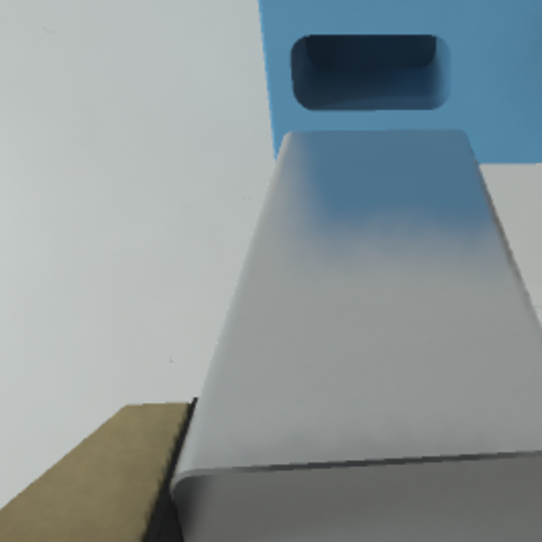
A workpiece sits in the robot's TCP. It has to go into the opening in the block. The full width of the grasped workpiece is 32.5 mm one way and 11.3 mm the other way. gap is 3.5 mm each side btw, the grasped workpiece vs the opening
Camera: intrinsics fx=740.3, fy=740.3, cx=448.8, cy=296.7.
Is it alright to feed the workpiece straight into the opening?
Yes. It's lined up and straight, so guide it straight in.
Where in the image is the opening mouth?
(372, 73)
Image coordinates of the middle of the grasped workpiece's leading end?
(377, 160)
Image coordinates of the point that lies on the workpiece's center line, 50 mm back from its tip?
(381, 297)
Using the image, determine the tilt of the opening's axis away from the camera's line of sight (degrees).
12°
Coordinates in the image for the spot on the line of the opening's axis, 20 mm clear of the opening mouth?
(372, 93)
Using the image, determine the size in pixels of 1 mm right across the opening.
4.1
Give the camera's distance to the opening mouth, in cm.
19.3 cm
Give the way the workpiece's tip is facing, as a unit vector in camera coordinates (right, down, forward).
[-0.10, -0.49, 0.87]
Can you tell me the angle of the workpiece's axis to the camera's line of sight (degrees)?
19°
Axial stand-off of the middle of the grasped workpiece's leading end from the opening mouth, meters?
Hard to tell from nearly end-on: roughly 0.0510 to 0.0720 m. A side view would settle it.
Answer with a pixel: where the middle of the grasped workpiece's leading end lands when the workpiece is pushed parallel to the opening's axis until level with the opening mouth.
(374, 81)
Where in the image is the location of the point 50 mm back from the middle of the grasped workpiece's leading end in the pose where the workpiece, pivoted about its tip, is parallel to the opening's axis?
(382, 297)
